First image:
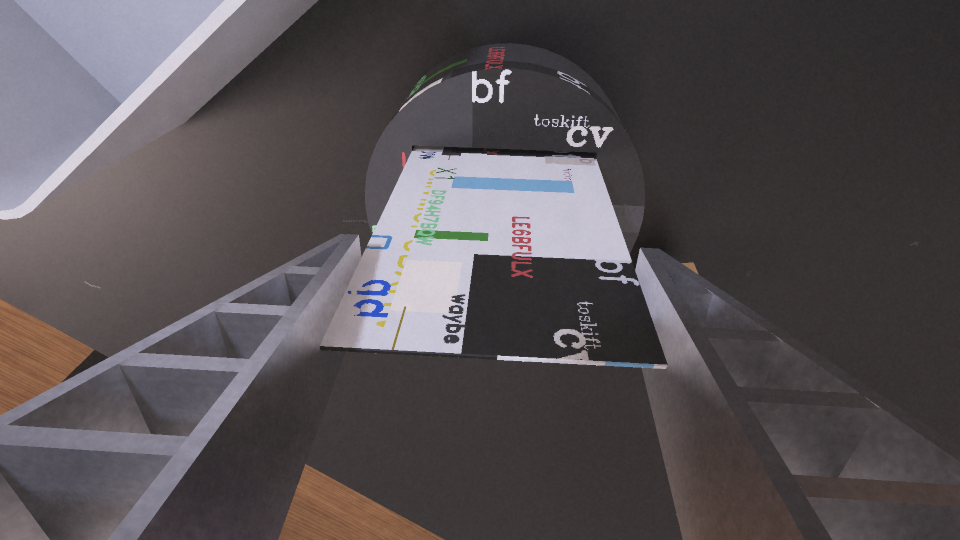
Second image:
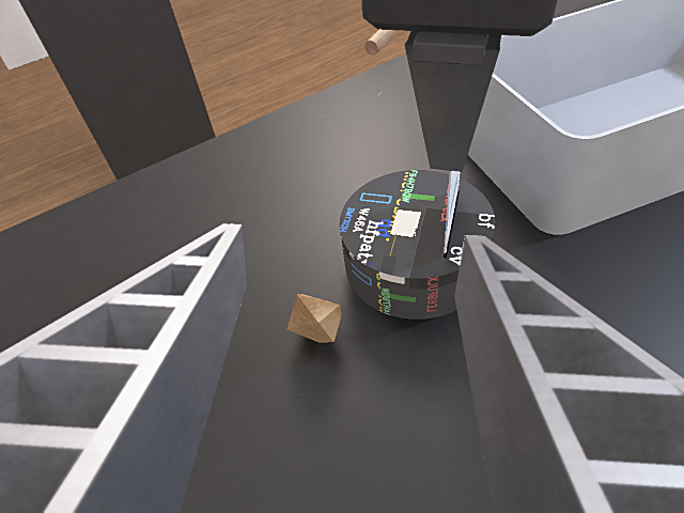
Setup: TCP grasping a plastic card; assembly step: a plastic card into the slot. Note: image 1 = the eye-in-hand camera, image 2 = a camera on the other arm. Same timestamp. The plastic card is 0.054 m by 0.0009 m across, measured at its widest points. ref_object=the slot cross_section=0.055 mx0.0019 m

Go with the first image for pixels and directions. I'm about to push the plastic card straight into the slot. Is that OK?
Yes. It's lined up and straight, so guide it straight in.
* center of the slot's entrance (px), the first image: (503, 152)
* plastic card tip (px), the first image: (503, 155)
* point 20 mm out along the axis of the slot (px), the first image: (502, 179)
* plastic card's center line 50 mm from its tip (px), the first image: (498, 241)
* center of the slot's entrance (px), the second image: (451, 222)
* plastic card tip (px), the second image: (451, 219)
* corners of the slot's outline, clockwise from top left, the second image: (456, 190), (459, 191), (446, 257), (442, 257)
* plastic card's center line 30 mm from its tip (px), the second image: (454, 177)
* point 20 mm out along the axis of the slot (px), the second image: (453, 196)
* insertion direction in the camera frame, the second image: [0.11, 0.66, 0.74]
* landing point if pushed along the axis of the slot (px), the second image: (451, 222)
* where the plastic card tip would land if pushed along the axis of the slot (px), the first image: (503, 152)
